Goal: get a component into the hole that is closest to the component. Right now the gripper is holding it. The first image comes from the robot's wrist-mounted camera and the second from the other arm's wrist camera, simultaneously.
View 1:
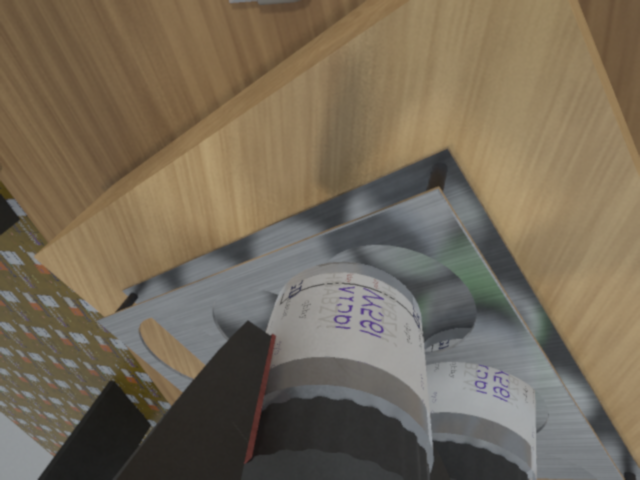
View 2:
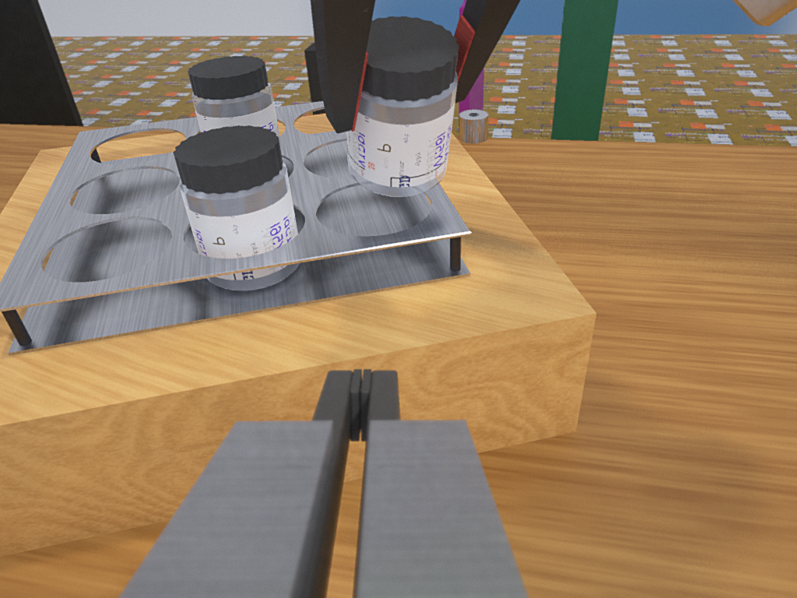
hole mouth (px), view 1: (392, 305)
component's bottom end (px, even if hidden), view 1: (347, 318)
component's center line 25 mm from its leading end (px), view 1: (340, 379)
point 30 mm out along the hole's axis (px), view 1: (372, 379)
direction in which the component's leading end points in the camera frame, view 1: [0.13, -0.52, 0.84]
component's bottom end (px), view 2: (397, 167)
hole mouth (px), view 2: (373, 206)
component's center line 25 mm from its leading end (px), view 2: (399, 121)
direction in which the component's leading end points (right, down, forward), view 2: [-0.04, 0.64, 0.77]
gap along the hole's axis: 15.9 mm
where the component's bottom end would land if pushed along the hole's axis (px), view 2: (398, 197)
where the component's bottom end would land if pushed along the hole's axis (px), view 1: (359, 282)

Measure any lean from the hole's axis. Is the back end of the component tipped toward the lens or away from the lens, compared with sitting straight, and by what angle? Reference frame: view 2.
Toward the lens, 14°

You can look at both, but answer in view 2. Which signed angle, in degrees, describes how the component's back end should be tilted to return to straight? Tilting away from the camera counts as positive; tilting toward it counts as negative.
+14°

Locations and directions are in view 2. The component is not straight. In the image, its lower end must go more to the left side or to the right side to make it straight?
right

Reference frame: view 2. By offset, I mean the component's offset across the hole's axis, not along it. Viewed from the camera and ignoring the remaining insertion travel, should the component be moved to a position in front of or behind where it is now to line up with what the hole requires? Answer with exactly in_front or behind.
in_front

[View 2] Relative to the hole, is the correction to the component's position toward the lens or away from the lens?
Toward the lens

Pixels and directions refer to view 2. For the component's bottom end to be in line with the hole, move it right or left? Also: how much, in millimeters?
12.4 mm left
